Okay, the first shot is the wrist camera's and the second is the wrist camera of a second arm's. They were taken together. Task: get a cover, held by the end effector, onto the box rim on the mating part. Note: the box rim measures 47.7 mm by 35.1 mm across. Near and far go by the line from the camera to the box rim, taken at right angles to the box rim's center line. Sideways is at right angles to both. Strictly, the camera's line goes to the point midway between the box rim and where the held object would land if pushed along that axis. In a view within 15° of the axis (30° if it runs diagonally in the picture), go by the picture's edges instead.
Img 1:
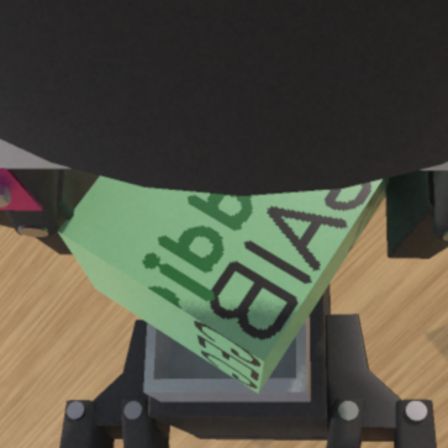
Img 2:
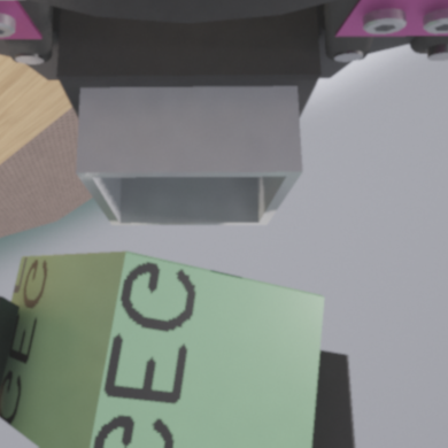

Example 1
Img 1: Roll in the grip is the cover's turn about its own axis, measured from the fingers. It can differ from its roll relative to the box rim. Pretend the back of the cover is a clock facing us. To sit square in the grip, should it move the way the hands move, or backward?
It should move backward, 31.9°.
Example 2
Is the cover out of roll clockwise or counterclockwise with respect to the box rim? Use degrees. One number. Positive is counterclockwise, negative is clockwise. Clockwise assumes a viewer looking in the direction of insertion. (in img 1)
-31.9
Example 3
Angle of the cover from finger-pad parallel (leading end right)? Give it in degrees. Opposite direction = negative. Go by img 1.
0.0
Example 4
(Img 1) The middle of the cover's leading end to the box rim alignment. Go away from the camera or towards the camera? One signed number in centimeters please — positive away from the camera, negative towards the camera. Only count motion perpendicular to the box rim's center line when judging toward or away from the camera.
-0.26
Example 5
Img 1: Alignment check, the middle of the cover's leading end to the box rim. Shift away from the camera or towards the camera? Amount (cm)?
0.26 cm towards
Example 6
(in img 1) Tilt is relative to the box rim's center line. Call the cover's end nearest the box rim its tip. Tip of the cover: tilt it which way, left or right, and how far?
8.5° to the right
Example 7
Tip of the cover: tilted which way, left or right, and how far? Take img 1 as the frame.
8.5° to the left
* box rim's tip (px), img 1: (225,284)
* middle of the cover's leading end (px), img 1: (245,237)
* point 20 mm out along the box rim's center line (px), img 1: (206,253)
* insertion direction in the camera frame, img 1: [0.20, 0.27, 0.94]
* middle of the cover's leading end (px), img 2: (156,273)
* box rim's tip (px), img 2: (189,203)
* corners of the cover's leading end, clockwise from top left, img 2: (21,255), (126,250), (324,295), (175,287)
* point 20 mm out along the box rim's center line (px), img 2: (189,313)
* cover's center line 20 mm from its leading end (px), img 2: (138,383)
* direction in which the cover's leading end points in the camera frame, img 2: [0.16, -0.94, 0.30]
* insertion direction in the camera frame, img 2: [0.00, -0.95, 0.32]
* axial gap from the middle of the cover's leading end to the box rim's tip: 1.25 cm
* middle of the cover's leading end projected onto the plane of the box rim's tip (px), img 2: (157,209)
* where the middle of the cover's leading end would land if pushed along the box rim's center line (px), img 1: (254,258)
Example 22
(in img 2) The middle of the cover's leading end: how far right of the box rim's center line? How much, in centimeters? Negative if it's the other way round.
-0.62
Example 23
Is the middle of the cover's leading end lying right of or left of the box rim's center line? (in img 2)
left
